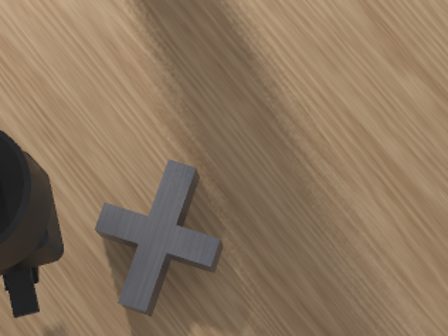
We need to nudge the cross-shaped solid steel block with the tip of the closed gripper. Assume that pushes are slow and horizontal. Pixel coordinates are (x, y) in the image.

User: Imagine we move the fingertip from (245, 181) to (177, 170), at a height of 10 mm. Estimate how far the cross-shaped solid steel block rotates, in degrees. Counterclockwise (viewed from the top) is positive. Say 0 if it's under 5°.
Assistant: 20

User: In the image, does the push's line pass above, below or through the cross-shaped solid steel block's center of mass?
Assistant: Above it

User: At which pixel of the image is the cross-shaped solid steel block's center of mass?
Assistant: (160, 238)
